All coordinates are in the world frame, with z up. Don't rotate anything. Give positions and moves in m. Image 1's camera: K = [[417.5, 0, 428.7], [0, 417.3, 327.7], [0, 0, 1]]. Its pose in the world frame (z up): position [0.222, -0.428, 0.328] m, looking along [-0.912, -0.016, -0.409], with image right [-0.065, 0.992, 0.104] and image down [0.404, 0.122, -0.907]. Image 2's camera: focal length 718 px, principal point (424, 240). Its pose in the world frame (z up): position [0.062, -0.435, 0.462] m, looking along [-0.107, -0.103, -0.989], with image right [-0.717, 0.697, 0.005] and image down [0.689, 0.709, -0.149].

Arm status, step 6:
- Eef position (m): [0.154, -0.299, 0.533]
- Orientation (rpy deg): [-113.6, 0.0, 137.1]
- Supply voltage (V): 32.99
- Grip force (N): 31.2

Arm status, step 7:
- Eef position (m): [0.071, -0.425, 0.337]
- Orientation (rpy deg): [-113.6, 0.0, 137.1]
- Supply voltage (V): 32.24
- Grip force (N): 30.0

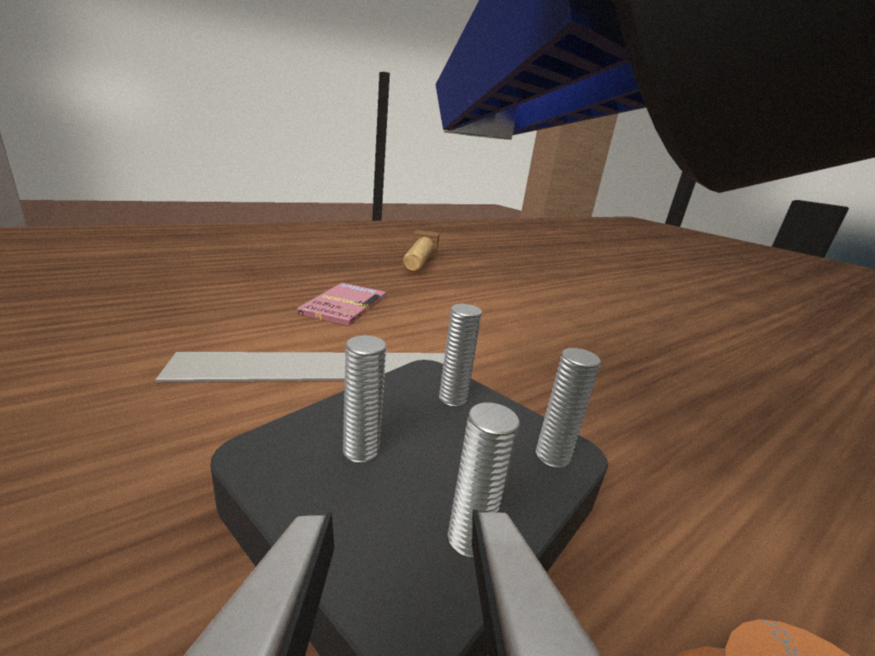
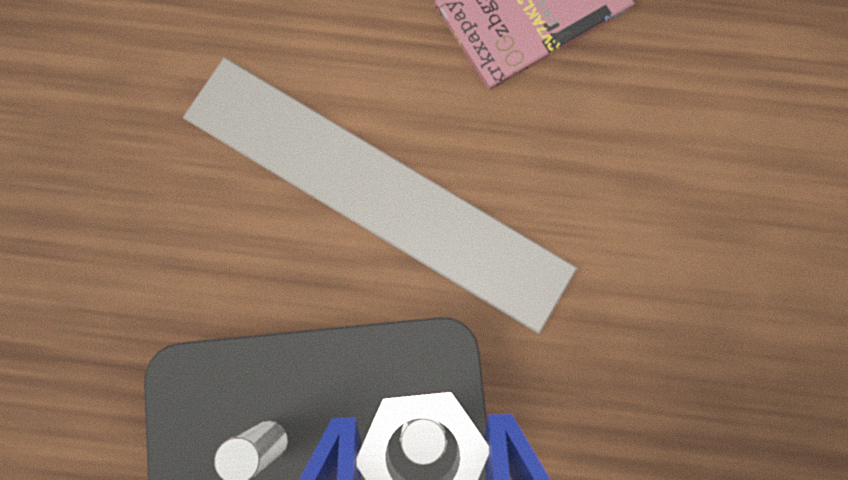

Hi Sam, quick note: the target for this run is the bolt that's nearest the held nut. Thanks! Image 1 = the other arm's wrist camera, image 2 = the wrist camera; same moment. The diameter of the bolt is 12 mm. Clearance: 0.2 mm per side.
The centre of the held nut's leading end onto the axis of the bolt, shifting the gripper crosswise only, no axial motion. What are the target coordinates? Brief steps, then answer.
Now at [0.071, -0.425, 0.337]
Move by [0.004, 0.005, 0.000]
x: 0.071 + 0.004 = 0.075
y: -0.425 + 0.005 = -0.420
z: 0.337 + 0.000 = 0.337
=> [0.075, -0.420, 0.337]
